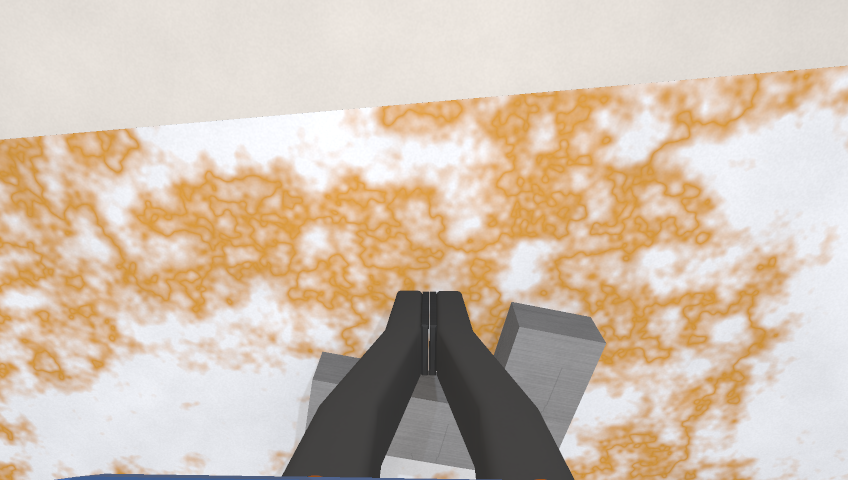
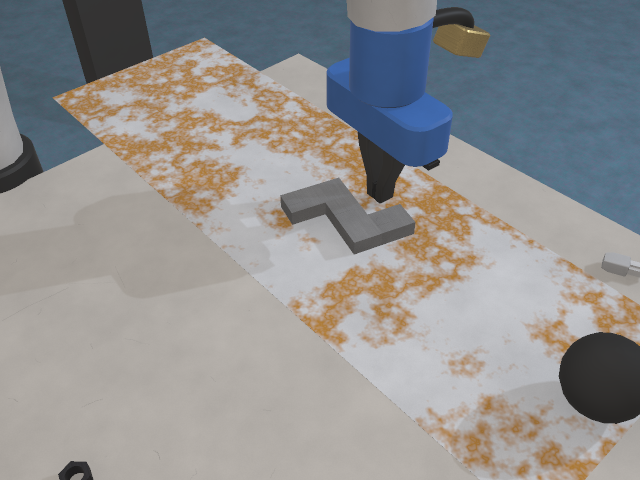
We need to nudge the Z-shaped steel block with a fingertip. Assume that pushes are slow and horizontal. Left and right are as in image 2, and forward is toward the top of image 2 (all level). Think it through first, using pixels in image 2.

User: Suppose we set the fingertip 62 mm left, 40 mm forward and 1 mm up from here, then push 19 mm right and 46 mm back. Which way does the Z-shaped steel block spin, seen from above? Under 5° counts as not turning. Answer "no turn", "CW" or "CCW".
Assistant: Center of mass: (346, 214)
Path: (317, 169) to (336, 198)
The line of the push goes through the center of mass.
That leaves almost no lever to turn it.
Answer: no turn
